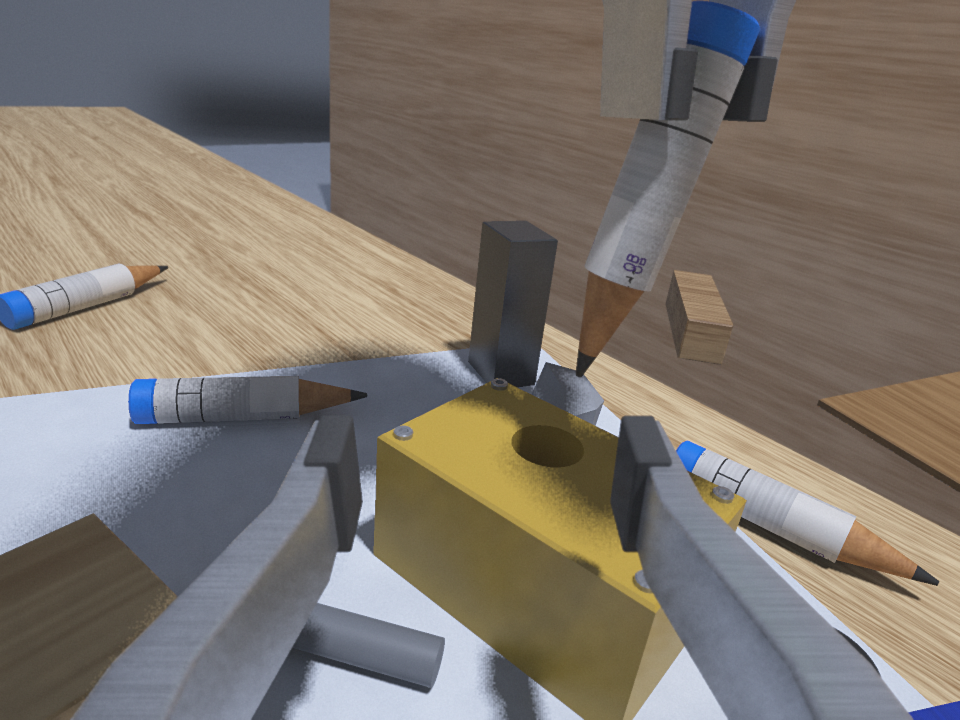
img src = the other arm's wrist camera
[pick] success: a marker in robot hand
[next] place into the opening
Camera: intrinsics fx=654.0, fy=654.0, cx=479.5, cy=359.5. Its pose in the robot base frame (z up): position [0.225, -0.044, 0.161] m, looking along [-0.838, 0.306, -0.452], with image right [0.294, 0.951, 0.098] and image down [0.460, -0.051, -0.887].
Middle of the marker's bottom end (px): (578, 376)
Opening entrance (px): (547, 445)
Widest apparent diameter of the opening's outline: 74 px
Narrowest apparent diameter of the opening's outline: 40 px
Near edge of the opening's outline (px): (543, 466)
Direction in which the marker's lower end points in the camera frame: [-0.31, 0.90, 0.32]
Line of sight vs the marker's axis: 73 deg
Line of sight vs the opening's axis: 57 deg
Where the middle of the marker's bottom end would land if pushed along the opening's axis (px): (562, 458)

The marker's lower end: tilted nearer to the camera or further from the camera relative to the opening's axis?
Nearer

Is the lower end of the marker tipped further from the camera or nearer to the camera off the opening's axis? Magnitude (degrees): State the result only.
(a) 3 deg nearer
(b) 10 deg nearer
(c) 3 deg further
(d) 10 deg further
b

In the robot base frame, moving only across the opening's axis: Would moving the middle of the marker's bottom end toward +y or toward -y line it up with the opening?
-y

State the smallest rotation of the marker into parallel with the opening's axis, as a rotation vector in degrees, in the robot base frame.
[14, 3, 0]

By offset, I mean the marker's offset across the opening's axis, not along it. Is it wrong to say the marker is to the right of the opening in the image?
No

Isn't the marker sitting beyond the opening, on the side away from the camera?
No

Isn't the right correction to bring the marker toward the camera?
No

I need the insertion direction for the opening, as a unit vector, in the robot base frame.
[0.00, 0.00, -1.00]

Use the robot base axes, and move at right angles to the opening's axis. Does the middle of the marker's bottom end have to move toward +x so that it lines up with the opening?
No
